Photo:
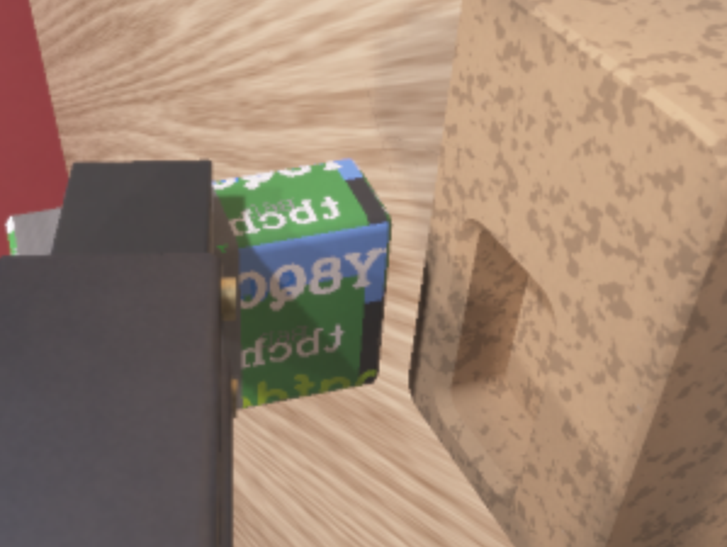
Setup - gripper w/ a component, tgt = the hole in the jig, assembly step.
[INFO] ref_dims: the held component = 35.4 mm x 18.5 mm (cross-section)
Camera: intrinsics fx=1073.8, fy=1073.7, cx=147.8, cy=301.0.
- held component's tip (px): [366, 273]
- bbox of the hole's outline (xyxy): [437, 223, 551, 496]
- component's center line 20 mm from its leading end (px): [248, 294]
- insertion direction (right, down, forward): [0.95, -0.24, 0.19]
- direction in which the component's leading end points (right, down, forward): [0.98, -0.18, 0.10]
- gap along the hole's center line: 7.3 mm
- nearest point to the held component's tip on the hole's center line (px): [443, 376]
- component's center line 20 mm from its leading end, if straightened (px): [252, 302]
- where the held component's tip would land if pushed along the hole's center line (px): [407, 262]
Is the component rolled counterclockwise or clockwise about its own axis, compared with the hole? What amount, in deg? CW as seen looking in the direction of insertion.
counterclockwise, 1 degree
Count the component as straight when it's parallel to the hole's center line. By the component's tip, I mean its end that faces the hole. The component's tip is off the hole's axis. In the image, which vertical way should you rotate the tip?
Up
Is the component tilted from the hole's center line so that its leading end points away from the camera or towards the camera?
towards
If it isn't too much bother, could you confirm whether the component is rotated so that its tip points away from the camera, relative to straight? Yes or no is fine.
No
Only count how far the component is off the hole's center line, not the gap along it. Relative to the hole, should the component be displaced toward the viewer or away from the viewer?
Toward the viewer
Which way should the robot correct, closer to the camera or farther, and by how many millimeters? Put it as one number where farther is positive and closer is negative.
-17.0 mm
